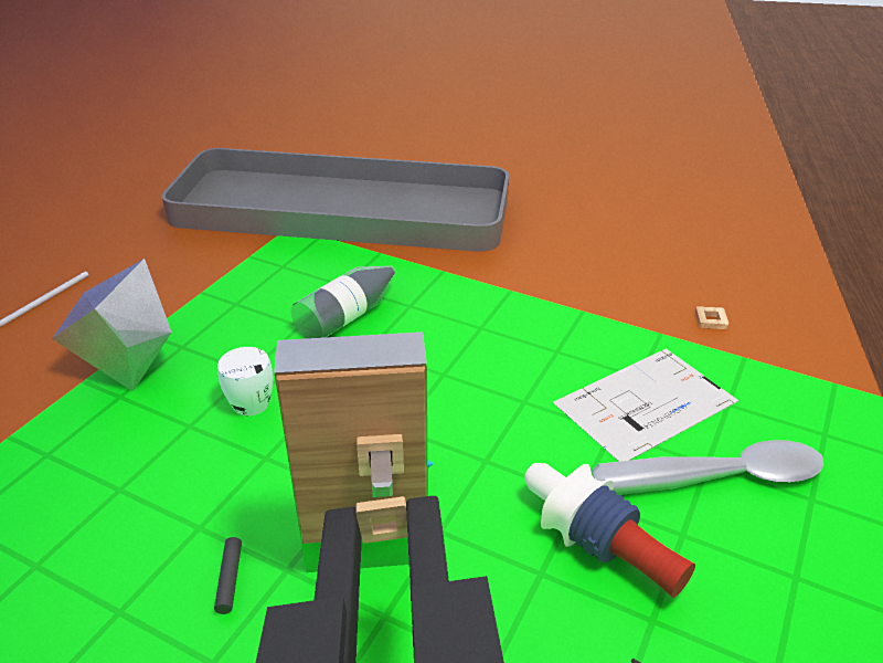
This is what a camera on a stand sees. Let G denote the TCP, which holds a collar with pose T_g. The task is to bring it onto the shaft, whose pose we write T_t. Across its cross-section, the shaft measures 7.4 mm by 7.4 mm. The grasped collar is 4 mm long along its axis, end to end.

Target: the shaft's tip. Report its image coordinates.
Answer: [382, 491]
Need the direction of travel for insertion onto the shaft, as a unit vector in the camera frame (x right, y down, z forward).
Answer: [-0.10, -0.60, 0.79]
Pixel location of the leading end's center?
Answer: [383, 515]
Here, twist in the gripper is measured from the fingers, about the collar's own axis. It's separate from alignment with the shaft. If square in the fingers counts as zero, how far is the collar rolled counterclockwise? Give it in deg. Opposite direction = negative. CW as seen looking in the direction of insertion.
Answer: 0
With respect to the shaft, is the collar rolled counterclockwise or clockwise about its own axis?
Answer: Counterclockwise
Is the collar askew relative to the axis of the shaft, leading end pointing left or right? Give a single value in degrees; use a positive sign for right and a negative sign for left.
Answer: 0
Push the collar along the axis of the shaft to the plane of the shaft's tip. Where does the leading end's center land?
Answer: [382, 491]
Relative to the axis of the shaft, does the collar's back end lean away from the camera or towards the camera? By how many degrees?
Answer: 0°
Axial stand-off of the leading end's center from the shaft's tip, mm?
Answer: 10.8 mm
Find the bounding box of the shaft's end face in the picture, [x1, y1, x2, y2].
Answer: [375, 486, 389, 497]
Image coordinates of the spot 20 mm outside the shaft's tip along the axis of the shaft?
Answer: [384, 536]
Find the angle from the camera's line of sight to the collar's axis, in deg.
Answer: 50°
